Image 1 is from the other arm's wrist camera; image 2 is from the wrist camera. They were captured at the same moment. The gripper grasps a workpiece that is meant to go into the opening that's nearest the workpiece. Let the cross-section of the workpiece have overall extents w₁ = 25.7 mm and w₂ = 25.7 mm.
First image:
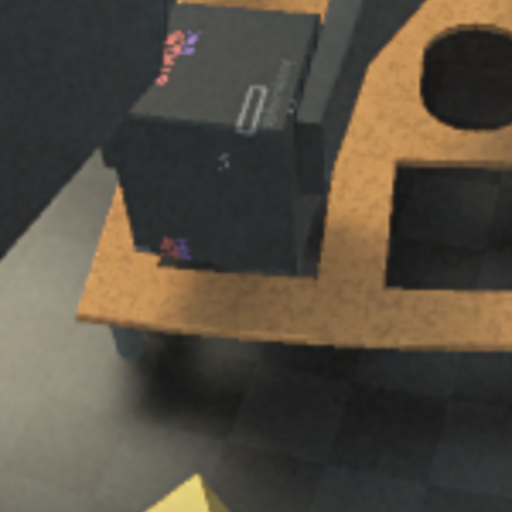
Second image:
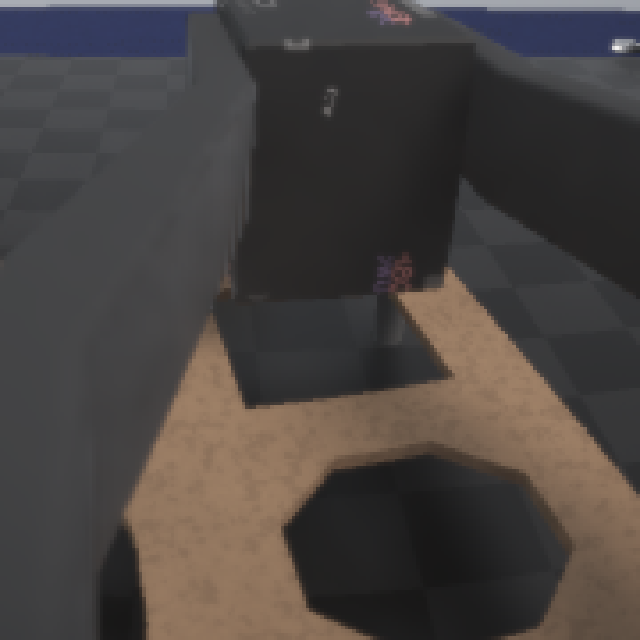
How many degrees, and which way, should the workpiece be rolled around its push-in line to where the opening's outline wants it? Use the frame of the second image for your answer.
4.4° counterclockwise.
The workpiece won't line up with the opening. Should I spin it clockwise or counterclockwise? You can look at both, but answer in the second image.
Spin it 4.4° counterclockwise.
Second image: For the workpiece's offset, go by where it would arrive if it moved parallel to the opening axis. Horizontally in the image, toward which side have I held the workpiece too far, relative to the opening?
The left.
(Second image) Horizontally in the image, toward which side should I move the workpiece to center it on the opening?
The right.
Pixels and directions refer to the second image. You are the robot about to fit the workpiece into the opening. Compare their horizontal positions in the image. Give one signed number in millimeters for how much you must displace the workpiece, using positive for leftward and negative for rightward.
-2 mm
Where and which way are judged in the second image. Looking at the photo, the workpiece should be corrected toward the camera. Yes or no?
Yes
